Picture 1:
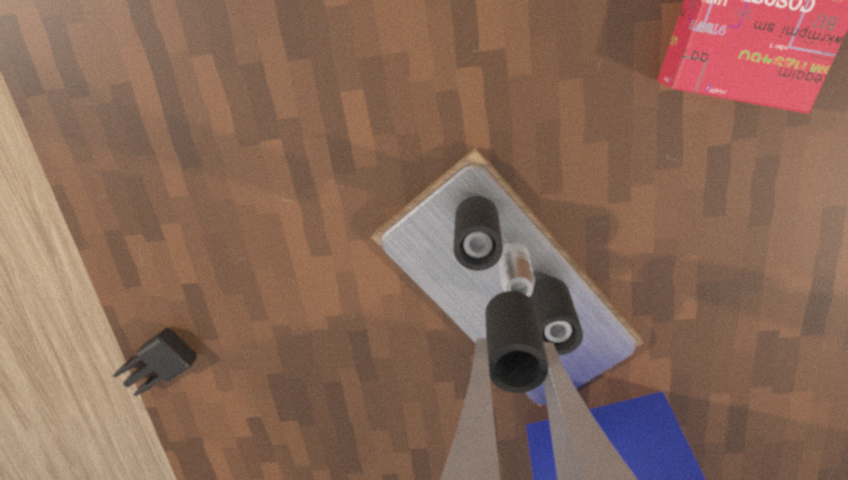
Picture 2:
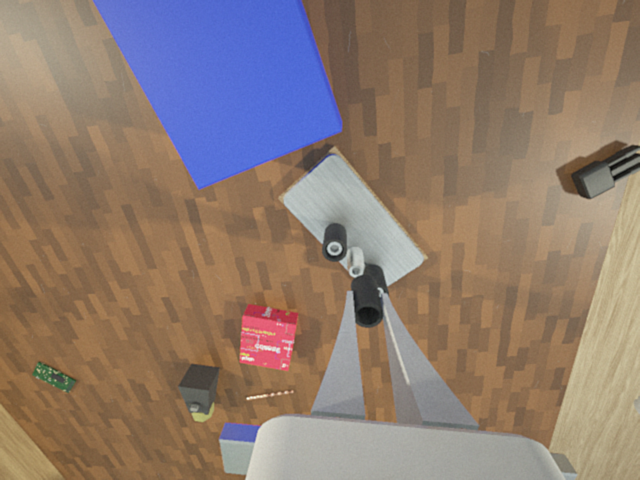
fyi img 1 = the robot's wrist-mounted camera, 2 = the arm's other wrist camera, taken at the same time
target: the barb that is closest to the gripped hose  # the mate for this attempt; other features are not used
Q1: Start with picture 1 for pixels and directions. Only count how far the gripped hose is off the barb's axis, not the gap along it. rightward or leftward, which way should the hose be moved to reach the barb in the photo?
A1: rightward

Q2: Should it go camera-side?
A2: No.

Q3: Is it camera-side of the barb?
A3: Yes.
